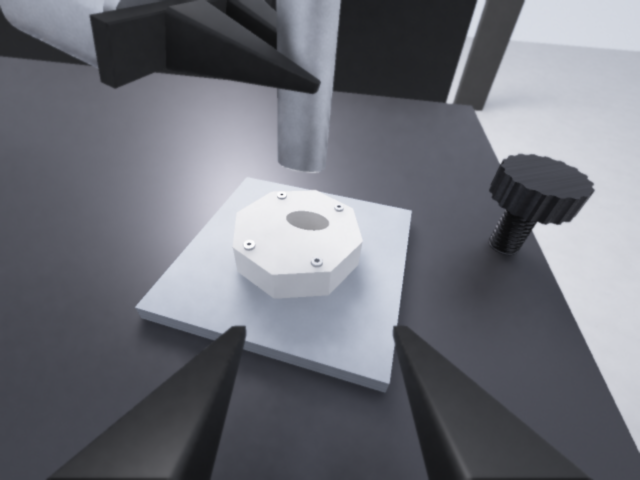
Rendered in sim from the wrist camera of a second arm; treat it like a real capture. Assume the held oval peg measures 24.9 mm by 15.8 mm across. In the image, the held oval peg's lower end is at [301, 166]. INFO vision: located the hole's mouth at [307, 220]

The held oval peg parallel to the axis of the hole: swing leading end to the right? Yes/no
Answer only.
yes
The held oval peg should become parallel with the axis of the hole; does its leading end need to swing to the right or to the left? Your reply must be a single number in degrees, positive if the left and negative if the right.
-2
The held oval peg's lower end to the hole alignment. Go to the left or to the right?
right
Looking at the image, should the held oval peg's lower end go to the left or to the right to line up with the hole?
right
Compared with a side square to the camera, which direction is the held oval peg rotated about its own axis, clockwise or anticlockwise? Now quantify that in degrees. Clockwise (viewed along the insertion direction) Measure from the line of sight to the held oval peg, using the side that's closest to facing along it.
19 degrees clockwise
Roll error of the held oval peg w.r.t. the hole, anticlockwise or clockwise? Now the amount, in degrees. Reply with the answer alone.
2 degrees clockwise
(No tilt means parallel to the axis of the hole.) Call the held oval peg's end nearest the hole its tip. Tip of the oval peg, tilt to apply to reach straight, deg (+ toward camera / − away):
-6°
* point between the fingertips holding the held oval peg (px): [325, 80]
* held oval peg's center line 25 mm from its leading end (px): [303, 115]
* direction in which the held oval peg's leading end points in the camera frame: [-0.07, 0.79, 0.61]
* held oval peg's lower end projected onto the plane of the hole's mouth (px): [301, 220]
